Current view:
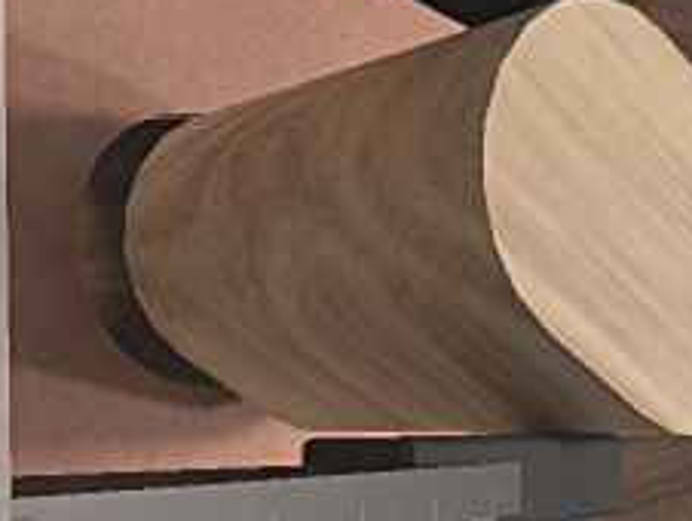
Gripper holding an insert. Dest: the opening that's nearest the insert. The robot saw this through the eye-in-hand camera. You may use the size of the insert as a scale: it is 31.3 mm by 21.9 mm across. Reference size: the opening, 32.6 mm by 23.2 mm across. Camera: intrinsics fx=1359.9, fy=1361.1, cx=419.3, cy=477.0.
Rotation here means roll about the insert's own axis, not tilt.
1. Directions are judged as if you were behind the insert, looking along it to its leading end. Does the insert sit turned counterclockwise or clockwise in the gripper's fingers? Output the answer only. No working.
clockwise
